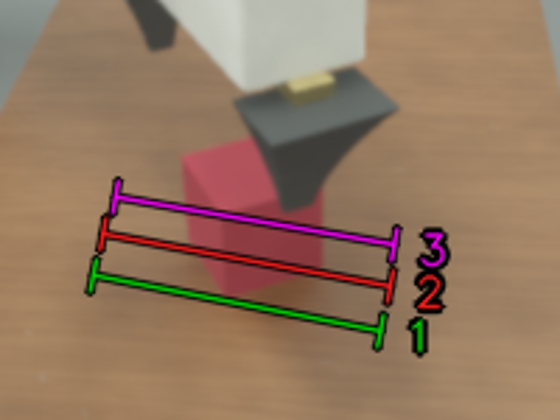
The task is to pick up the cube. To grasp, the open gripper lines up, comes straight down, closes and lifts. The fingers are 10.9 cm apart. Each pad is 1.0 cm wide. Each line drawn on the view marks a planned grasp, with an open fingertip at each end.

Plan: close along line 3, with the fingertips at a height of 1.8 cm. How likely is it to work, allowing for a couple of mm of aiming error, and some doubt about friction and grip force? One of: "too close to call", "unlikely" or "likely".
likely
